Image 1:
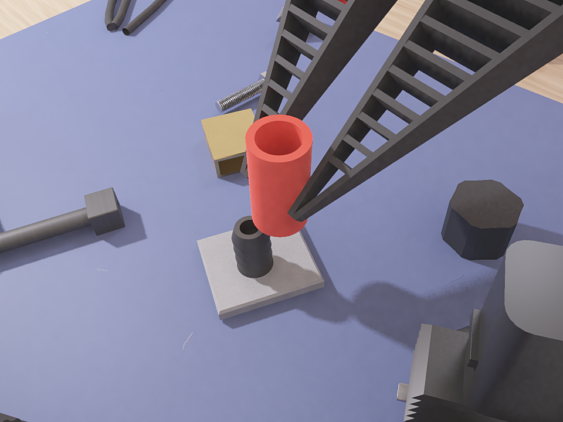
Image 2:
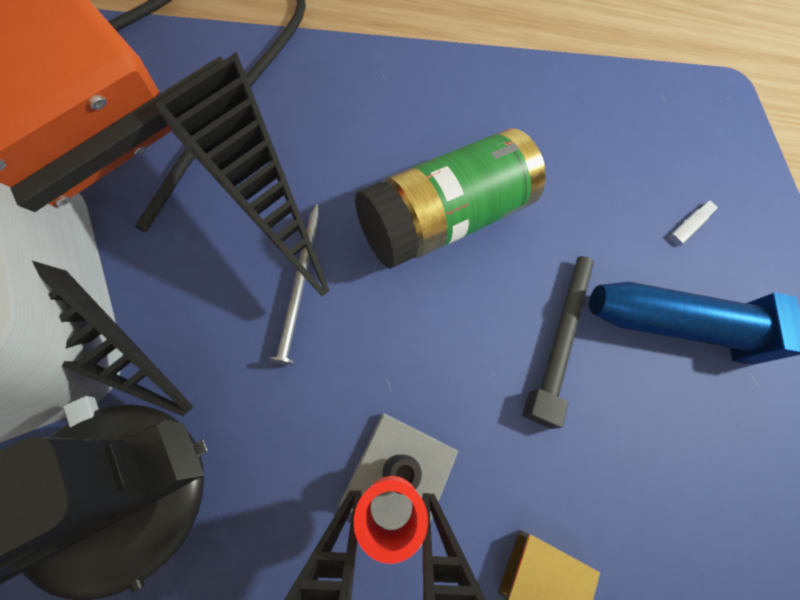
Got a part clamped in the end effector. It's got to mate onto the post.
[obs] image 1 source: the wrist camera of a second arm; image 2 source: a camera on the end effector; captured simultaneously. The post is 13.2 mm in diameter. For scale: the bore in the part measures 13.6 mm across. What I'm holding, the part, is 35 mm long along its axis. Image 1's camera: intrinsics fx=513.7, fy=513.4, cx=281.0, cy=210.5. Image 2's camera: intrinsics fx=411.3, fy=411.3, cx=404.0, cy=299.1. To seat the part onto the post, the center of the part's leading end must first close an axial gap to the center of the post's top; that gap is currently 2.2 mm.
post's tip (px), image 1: [249, 227]
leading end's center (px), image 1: [280, 214]
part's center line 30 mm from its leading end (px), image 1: [279, 151]
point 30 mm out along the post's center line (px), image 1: [238, 159]
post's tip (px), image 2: [405, 475]
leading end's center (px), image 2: [391, 506]
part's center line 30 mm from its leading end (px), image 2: [391, 517]
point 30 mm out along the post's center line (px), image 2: [418, 480]
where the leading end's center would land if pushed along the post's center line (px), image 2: [390, 505]
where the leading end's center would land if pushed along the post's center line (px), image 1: [280, 219]
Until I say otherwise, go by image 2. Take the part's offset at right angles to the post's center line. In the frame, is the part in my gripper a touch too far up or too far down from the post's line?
down
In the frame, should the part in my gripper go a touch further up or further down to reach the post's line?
up
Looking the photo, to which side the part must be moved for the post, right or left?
Right
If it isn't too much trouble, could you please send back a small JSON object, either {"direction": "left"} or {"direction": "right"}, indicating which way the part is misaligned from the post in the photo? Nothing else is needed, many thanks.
{"direction": "left"}
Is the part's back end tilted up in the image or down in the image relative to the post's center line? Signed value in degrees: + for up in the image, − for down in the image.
1.3
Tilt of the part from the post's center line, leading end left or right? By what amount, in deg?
right, 5.5°
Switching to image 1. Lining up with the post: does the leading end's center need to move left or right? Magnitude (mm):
left, 10.5 mm
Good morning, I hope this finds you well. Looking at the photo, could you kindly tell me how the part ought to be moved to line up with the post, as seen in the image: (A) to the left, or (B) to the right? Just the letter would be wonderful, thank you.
A
